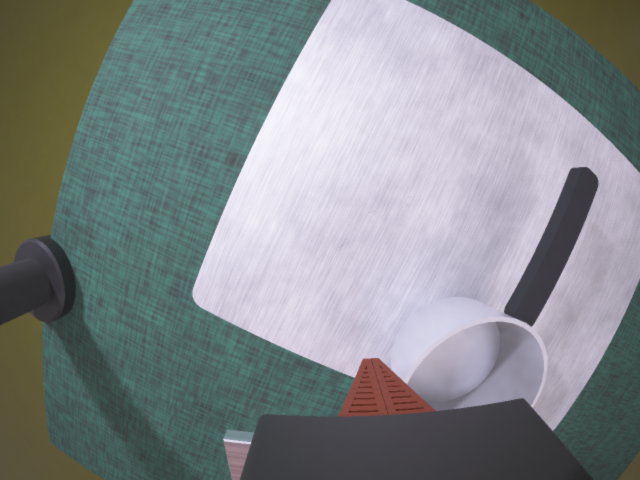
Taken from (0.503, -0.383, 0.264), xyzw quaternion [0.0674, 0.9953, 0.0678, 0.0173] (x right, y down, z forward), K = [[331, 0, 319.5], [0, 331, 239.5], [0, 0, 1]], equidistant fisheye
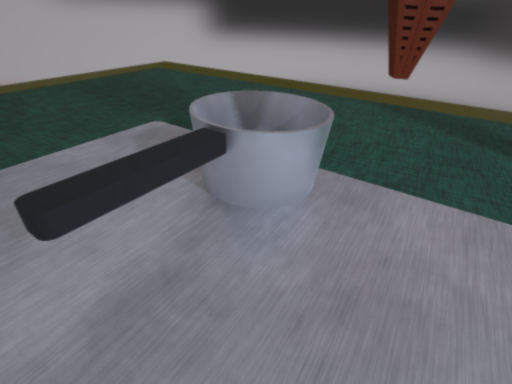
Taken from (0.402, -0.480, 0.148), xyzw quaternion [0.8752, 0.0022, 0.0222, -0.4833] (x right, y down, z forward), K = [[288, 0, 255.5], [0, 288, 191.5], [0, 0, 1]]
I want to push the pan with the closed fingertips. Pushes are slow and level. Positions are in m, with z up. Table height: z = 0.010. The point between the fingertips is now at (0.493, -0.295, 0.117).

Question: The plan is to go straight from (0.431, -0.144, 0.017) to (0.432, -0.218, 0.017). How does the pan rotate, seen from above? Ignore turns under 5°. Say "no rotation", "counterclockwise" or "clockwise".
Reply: clockwise
